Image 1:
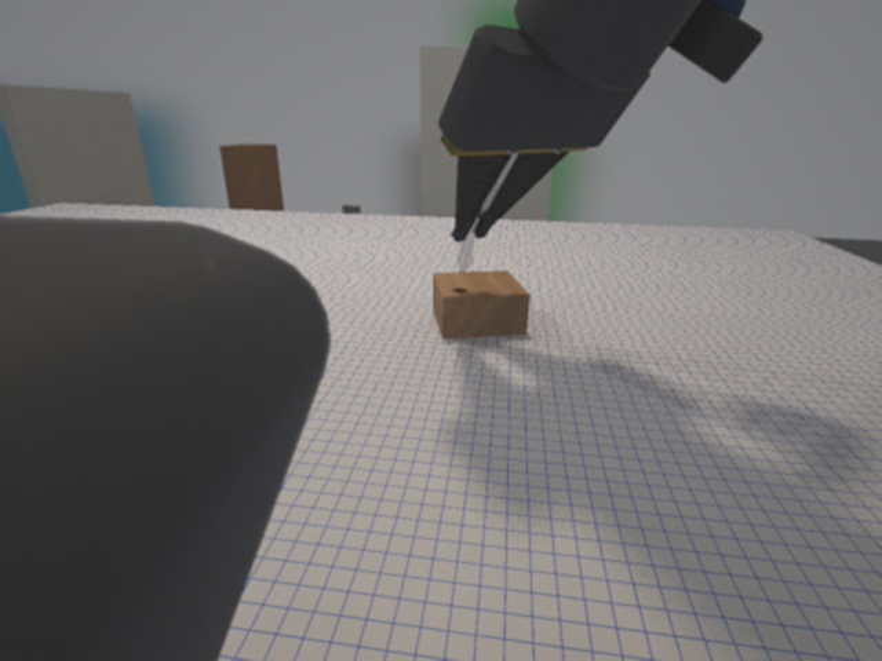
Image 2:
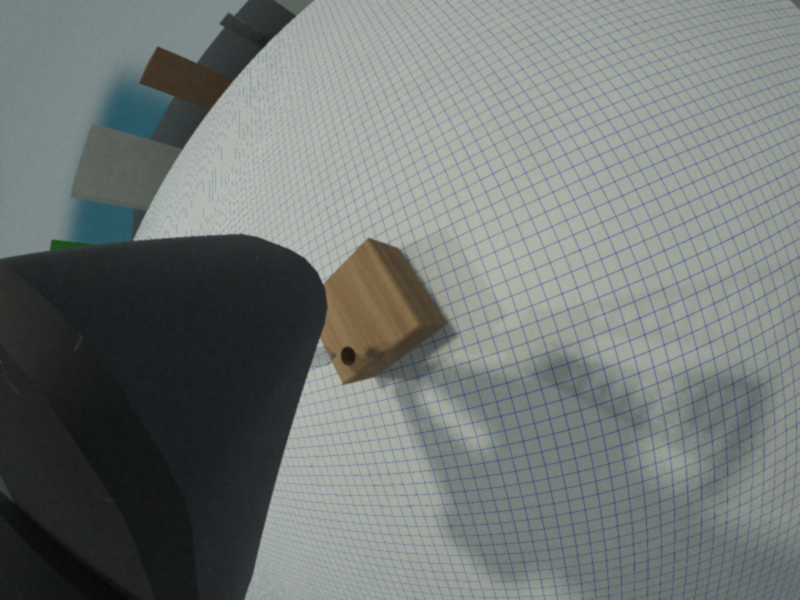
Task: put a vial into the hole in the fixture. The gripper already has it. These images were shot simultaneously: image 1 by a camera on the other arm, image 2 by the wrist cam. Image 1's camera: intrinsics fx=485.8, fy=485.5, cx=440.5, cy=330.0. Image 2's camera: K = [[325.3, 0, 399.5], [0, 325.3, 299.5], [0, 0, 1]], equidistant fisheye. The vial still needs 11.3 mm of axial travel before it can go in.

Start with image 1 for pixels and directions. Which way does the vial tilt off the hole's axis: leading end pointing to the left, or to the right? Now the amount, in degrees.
Left, 7°
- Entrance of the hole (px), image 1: (460, 290)
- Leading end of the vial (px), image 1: (462, 273)
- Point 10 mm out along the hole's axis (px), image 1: (460, 276)
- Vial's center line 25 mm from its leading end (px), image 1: (468, 236)
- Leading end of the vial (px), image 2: (334, 355)
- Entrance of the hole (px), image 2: (348, 356)
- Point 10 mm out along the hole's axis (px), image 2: (335, 357)
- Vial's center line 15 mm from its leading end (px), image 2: (315, 357)
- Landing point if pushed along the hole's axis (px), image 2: (348, 353)
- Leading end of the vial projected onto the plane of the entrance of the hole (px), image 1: (461, 289)

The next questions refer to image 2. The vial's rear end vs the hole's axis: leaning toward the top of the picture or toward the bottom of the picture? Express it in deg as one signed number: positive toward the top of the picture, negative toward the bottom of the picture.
+1
